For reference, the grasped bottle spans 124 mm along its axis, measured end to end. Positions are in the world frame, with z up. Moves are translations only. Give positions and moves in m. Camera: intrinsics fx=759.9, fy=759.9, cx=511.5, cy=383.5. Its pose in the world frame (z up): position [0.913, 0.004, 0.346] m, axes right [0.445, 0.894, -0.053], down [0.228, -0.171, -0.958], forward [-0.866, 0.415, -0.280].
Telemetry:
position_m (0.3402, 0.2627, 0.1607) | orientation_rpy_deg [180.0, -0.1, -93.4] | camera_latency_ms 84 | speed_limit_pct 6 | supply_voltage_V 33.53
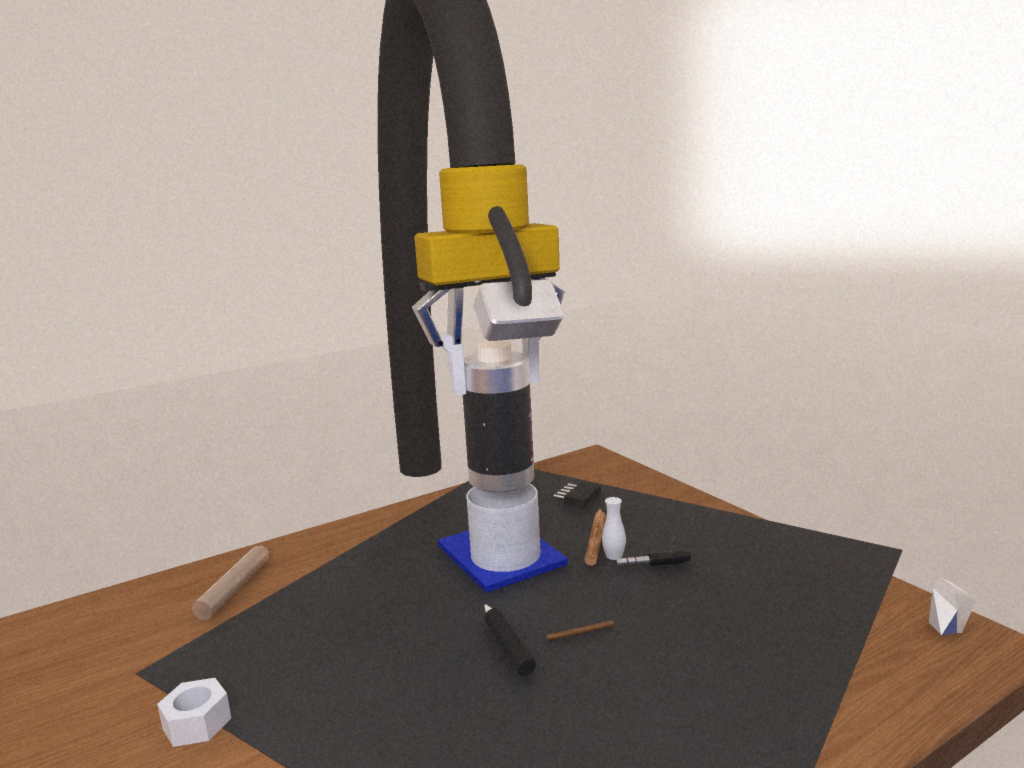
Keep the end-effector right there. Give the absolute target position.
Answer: (0.3402, 0.2627, 0.1607)
